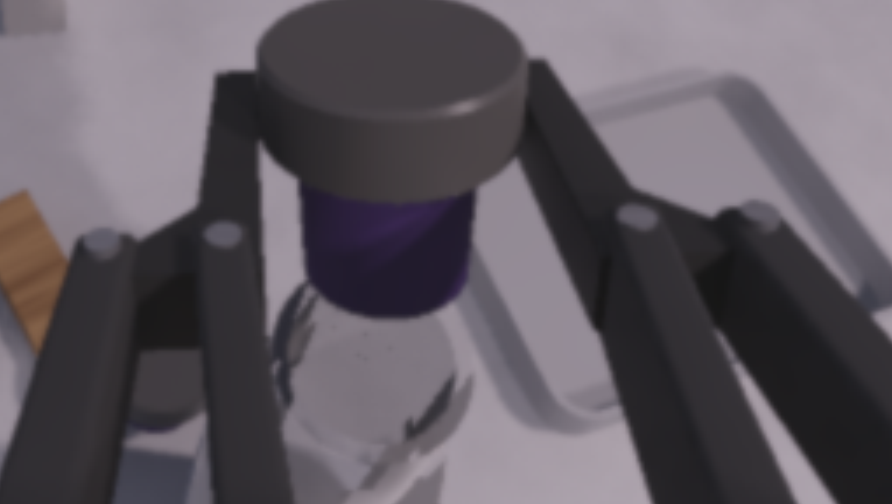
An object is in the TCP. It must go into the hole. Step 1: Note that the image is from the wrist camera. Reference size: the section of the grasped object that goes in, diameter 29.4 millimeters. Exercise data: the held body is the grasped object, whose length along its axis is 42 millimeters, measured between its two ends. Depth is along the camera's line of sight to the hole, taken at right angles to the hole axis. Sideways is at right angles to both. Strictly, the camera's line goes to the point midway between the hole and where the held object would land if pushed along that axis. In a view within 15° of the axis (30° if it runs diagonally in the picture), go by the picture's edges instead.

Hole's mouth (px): (372, 357)
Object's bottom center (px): (385, 263)
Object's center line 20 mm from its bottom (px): (387, 165)
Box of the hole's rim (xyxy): [289, 278, 456, 444]
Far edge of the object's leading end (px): (417, 219)
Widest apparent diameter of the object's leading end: 165 px
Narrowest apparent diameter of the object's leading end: 106 px
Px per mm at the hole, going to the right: 5.8
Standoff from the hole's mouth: 18 mm
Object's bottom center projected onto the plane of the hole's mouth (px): (364, 306)
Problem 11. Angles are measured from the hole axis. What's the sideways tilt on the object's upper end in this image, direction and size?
Left, 19°
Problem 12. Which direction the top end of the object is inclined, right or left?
It is inclined to the left.
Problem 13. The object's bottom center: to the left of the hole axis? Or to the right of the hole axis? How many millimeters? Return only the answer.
5 mm left
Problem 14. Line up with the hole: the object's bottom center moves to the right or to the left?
Right
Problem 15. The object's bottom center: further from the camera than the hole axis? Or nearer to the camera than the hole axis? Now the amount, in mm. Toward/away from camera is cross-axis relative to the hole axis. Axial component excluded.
8 mm further
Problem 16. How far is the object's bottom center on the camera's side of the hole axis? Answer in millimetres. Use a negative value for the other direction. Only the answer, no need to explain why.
-8
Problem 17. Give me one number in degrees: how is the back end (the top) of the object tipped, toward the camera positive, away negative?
-19°
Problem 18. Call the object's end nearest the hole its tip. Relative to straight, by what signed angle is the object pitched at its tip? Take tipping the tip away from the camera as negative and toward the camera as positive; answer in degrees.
+19°
